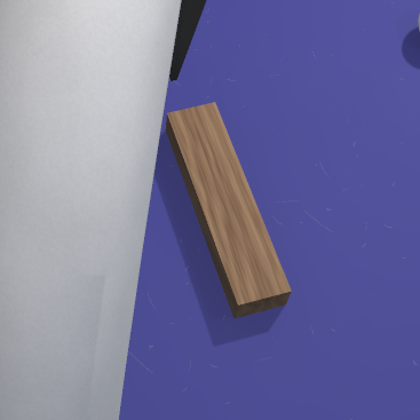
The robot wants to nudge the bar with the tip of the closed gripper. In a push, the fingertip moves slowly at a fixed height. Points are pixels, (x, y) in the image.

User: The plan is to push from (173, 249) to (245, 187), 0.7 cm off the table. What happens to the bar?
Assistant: It slides along with almost no turn.
